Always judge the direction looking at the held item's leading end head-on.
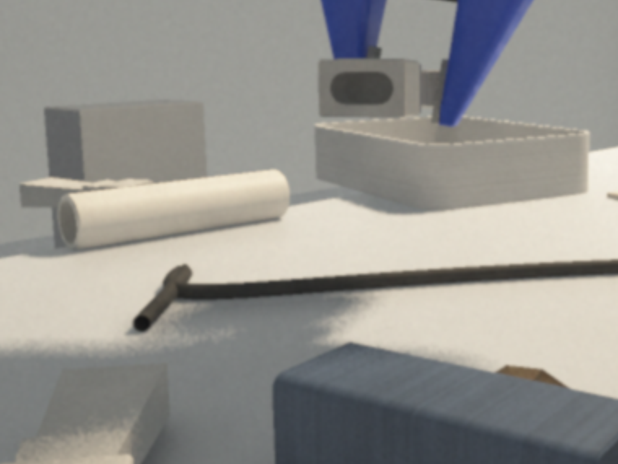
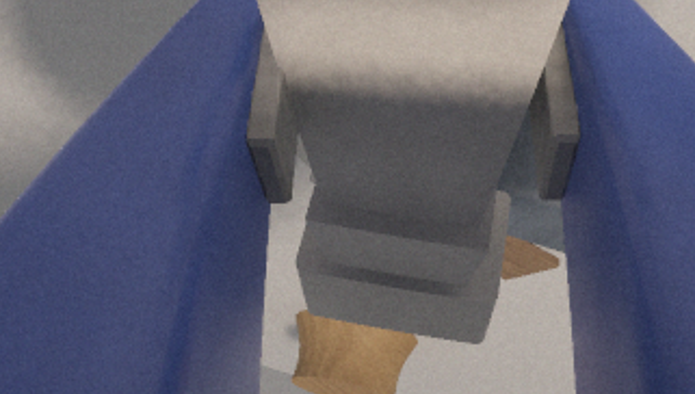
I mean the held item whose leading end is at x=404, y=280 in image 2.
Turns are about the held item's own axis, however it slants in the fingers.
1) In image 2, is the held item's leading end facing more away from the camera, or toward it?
away

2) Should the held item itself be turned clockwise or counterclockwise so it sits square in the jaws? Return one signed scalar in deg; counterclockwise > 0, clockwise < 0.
-10
